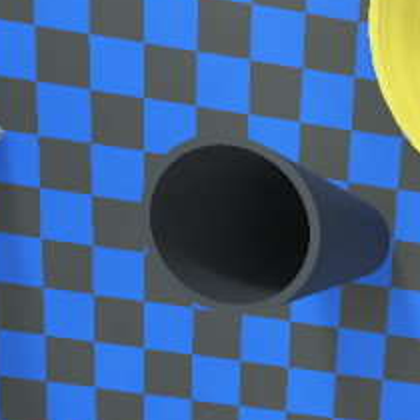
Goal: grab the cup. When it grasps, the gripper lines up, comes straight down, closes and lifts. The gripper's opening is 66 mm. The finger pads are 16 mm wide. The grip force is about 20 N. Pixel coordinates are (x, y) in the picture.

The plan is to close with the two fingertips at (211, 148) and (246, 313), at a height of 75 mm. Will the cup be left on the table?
No
